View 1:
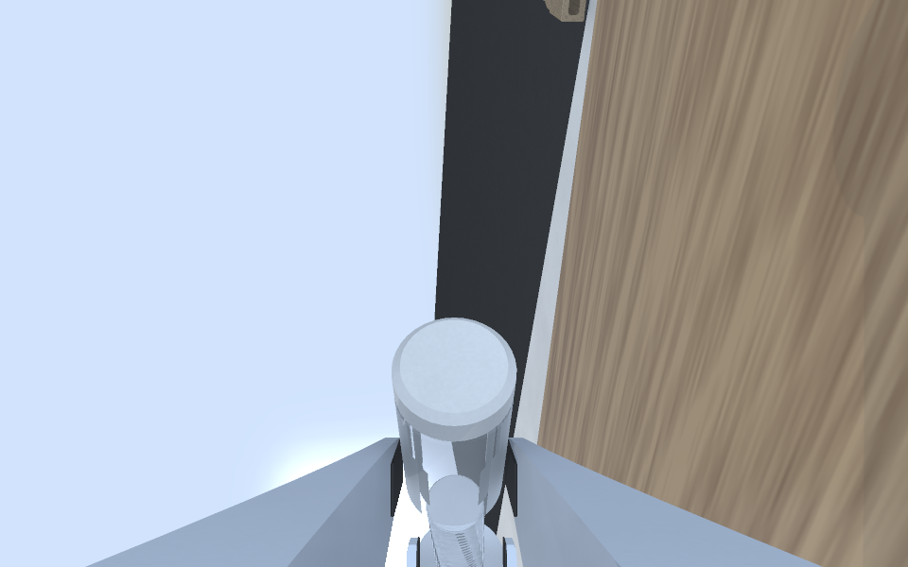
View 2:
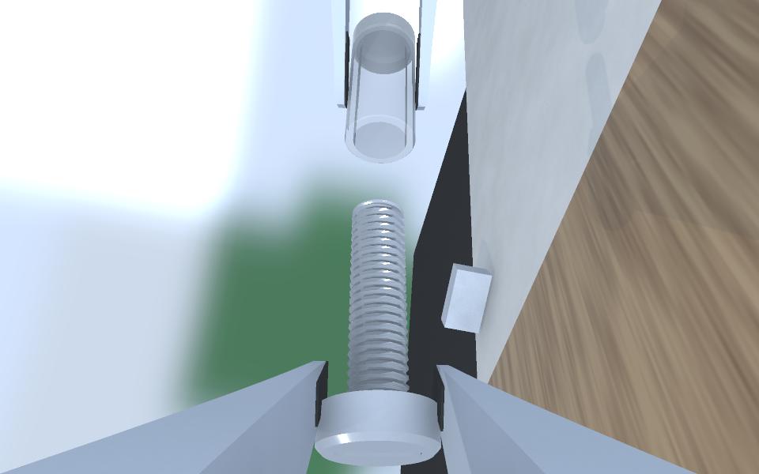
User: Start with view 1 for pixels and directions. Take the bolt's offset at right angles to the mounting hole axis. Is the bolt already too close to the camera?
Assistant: No
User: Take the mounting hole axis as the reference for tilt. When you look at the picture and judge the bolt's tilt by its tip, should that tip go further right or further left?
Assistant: The tip should go further right.
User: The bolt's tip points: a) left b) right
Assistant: a
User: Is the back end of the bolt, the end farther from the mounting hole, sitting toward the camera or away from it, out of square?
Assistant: Away from it
